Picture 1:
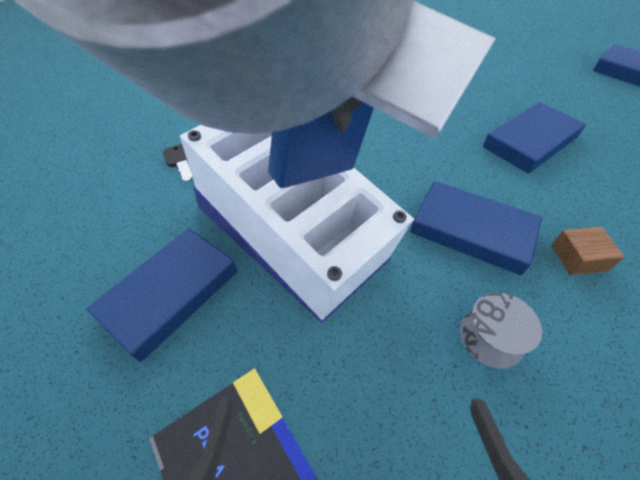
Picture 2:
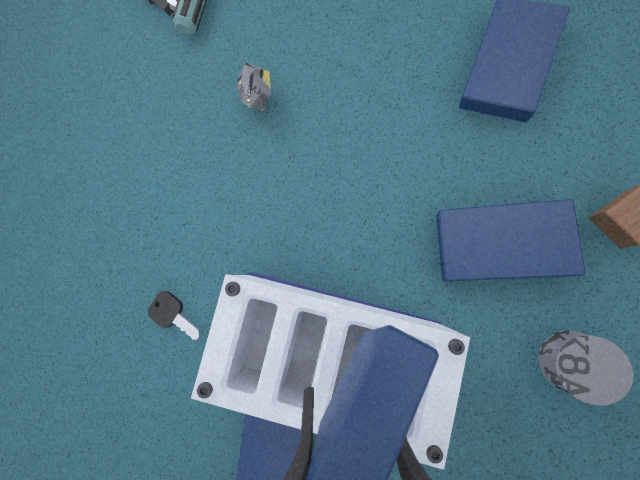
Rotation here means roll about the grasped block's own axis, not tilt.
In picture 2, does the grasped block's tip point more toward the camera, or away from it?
Away
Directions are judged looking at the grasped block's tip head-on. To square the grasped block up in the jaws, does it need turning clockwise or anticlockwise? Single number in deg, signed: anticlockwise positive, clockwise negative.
-28
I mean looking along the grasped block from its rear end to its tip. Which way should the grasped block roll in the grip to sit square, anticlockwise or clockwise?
Anticlockwise
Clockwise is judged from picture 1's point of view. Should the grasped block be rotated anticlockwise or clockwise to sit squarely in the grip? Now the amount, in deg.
Anticlockwise, 28 deg
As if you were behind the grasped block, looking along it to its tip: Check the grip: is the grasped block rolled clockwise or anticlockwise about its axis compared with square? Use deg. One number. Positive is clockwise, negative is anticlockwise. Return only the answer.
28
